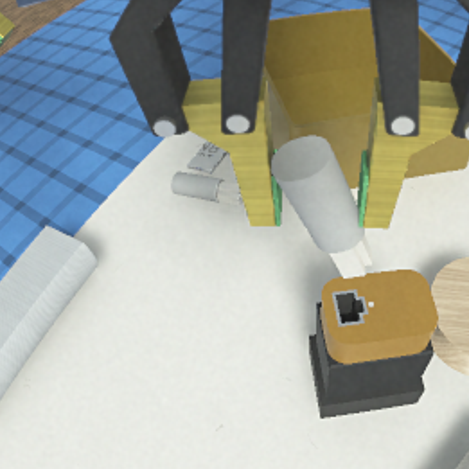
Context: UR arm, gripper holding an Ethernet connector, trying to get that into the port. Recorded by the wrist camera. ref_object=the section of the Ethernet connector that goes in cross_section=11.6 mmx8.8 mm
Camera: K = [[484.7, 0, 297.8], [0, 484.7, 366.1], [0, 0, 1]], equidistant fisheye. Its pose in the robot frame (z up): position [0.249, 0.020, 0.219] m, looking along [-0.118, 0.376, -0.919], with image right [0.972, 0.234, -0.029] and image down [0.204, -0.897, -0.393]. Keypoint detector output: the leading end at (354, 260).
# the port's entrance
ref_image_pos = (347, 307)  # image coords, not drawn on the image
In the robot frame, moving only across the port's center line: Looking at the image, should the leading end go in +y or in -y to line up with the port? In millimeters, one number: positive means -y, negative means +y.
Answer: -2

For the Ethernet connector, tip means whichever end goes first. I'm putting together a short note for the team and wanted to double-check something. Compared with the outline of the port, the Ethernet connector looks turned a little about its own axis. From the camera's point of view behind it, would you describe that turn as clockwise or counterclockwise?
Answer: Clockwise

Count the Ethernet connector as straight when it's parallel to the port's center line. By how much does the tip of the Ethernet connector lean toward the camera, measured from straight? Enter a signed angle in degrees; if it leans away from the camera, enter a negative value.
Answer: -6°

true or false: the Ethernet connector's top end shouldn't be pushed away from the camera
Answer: false

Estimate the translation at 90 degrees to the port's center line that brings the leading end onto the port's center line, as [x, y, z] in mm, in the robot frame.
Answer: [-0.4, 1.9, 0.0]

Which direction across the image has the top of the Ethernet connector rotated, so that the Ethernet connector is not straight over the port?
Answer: Left

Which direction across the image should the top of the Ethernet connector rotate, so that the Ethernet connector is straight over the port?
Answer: Right

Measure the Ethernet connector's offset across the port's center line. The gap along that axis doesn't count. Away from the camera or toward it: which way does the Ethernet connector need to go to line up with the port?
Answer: away

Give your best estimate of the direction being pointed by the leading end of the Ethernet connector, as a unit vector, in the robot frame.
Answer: [0.31, 0.12, -0.94]

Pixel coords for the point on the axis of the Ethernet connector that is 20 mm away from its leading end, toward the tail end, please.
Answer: (334, 222)

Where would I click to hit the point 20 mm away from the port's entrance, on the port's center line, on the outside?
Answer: (351, 276)

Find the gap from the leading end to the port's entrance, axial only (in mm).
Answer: 31 mm

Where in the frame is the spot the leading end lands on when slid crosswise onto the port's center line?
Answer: (354, 255)

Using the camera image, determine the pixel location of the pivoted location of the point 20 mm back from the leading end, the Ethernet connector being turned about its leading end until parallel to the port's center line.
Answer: (359, 217)

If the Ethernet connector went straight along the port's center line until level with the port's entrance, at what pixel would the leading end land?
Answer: (347, 312)
